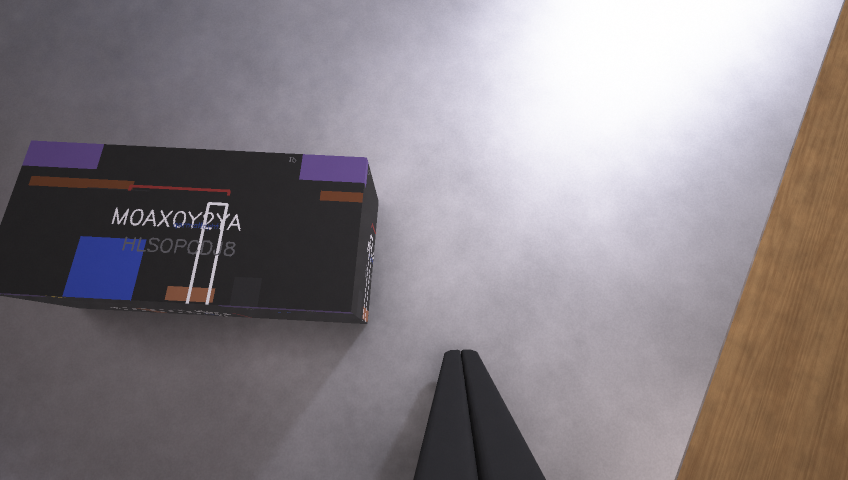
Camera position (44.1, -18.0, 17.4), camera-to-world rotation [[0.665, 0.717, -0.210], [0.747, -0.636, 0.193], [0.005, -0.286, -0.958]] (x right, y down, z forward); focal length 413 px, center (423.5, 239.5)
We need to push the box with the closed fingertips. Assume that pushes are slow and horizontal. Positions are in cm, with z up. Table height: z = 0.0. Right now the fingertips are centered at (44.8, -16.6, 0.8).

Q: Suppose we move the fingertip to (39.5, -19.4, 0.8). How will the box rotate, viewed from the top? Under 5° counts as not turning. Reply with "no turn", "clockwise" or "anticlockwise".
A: no turn

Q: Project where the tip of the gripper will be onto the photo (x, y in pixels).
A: (320, 297)

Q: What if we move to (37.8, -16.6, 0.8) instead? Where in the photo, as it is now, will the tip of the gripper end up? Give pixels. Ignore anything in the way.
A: (347, 225)
